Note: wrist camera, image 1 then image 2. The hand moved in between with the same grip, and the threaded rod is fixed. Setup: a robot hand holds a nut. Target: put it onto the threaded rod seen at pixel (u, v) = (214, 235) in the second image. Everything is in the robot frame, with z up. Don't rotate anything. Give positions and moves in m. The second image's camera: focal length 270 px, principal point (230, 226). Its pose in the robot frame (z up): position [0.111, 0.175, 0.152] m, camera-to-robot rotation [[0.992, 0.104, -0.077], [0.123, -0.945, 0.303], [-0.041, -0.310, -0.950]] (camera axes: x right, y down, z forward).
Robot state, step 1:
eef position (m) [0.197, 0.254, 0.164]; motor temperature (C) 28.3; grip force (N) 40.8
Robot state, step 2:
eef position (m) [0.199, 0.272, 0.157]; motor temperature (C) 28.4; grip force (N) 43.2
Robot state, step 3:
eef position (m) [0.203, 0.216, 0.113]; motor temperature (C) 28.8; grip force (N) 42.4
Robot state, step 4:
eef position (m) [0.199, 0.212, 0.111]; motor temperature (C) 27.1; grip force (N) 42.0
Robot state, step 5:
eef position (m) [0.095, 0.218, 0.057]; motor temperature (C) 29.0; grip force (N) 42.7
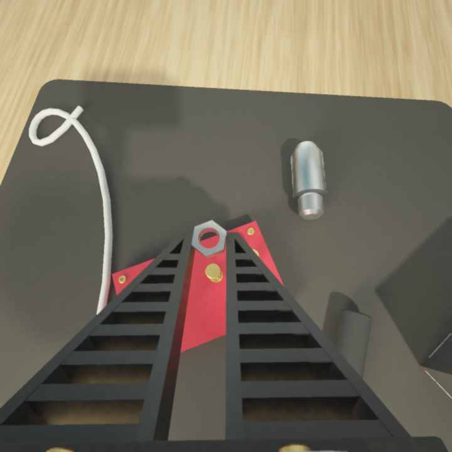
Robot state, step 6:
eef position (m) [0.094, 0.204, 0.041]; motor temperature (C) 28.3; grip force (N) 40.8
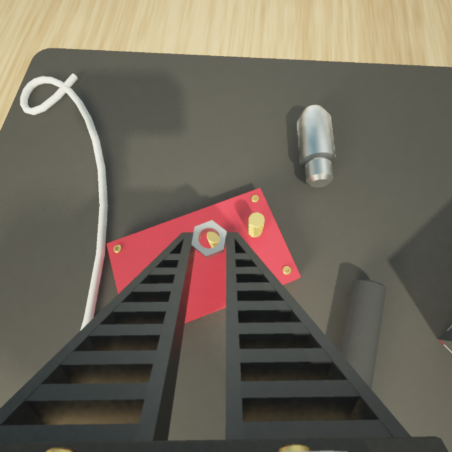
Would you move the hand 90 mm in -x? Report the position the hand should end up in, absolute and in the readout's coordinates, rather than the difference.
[0.004, 0.204, 0.041]

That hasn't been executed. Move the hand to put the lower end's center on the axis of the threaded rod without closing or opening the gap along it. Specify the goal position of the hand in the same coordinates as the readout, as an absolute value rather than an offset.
[0.094, 0.211, 0.041]

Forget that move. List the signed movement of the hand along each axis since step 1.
[-0.103, -0.050, -0.123]
